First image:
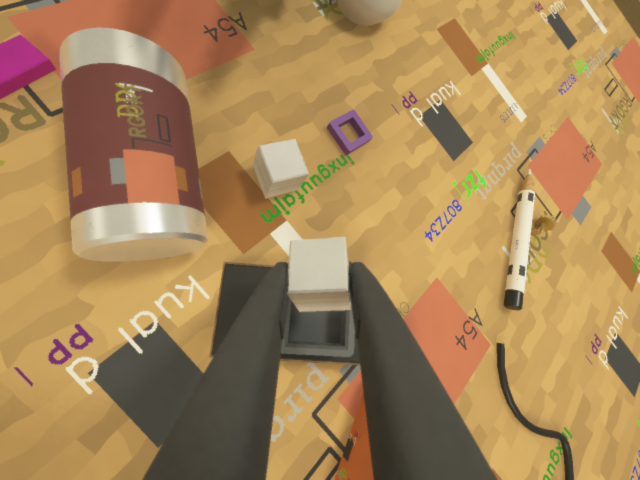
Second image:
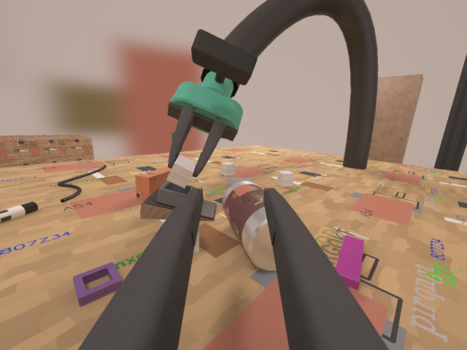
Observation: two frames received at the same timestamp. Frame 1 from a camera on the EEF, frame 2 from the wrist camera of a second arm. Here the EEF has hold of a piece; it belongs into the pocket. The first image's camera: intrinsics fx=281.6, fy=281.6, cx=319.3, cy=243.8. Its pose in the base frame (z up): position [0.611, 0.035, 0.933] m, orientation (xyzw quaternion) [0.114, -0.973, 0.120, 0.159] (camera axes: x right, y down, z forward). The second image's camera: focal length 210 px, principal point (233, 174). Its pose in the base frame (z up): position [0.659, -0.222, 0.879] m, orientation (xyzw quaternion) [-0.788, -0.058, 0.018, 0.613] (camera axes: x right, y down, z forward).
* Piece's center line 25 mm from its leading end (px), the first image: (317, 265)
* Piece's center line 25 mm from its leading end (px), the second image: (185, 164)
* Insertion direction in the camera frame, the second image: [-0.27, 0.93, 0.24]
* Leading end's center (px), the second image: (177, 179)
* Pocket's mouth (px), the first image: (318, 315)
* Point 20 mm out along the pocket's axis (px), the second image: (181, 173)

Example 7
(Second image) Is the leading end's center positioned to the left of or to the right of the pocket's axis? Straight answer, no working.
Left

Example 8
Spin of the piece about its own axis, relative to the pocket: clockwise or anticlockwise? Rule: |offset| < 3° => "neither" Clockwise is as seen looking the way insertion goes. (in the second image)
Anticlockwise
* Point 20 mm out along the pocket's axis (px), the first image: (323, 316)
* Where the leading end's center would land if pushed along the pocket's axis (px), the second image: (175, 190)
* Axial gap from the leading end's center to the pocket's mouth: 14.9 mm
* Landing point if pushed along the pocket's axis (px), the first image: (321, 289)

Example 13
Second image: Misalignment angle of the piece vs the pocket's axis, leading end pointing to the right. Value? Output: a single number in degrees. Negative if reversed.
-12

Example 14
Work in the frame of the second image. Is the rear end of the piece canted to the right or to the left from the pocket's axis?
Right
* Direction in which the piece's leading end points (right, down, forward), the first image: [0.13, 0.48, 0.87]
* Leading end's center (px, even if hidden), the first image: (324, 287)
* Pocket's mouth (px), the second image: (178, 187)

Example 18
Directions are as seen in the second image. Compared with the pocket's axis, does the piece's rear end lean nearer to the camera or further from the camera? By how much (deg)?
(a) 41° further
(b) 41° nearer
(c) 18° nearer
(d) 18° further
c

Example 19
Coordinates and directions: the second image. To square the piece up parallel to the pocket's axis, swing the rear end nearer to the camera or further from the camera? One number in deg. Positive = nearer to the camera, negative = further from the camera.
-18

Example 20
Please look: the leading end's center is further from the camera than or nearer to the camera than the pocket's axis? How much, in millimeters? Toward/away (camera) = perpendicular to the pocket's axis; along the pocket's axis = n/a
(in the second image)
Nearer, 13.2 mm

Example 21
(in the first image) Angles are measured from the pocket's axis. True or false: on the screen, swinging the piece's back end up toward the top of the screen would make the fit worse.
True

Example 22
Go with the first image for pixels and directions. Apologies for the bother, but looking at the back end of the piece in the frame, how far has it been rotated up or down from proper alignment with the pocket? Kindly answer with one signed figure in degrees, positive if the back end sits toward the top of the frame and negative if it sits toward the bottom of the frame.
+16°
